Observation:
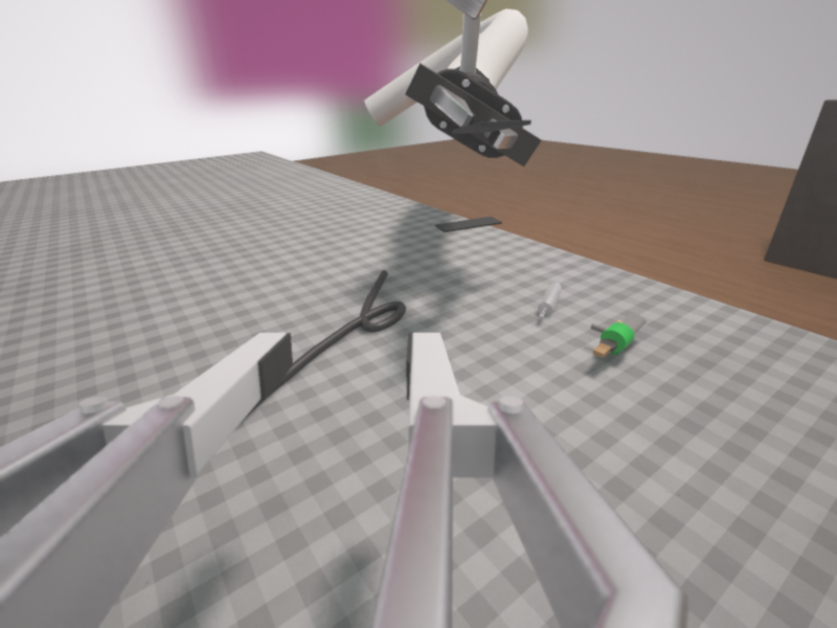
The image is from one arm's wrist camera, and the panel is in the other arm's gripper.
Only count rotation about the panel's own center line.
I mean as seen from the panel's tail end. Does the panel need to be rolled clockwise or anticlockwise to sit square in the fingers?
anticlockwise
